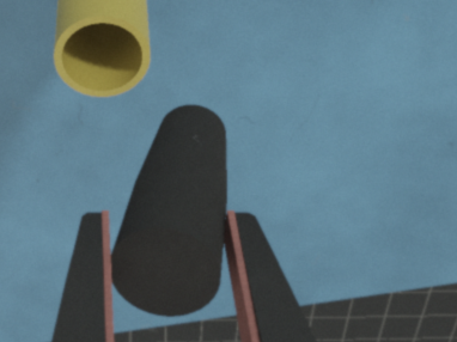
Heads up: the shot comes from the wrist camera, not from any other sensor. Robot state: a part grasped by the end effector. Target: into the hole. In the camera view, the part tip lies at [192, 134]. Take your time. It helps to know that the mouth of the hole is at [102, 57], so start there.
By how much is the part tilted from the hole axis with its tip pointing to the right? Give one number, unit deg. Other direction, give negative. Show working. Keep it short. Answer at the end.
Tip at [192, 134]
30 mm back along its center line: [174, 222]
If it were straight, that would be at [205, 244]
The difference has a component of 30.4 px to the left
At about 5.95 px/mm, that's 30.4 / 5.95 = 5.1 mm
Its tail end leans asin(5.1 / 30) = 10° that way, so its tip points to the right
Answer: 10

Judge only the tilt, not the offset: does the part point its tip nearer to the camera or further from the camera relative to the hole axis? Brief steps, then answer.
Tip at [192, 134]
30 mm back along its center line: [174, 222]
If it were straight, that would be at [205, 244]
The difference has a component of 20.6 px nearer to the camera
At about 4.15 px/mm, that's 20.6 / 4.15 = 5.0 mm
Its tail end leans asin(5.0 / 30) = 10° that way, so its tip points further from the camera
Answer: Further

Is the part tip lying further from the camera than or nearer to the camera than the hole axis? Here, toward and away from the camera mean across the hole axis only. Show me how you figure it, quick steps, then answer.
Tip at [192, 134], hole at [102, 57]
Gap along the axis ≈ 18.7 mm
Pushed straight in, it lands at [185, 78]
Its miss has a component of 26.9 px further from the camera
Scale that way ≈ 3.96 px/mm
Offset = 26.9 / 3.96 = 6.8 mm
Answer: Further

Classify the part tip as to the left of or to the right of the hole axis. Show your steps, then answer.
Tip at [192, 134], hole at [102, 57]
Gap along the axis ≈ 18.7 mm
Pushed straight in, it lands at [185, 78]
Its miss has a component of 82.1 px to the right
Scale that way ≈ 4.78 px/mm
Offset = 82.1 / 4.78 = 17.2 mm
Answer: Right
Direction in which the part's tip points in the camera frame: [0.21, -0.55, 0.81]
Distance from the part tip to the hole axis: 18.5 mm
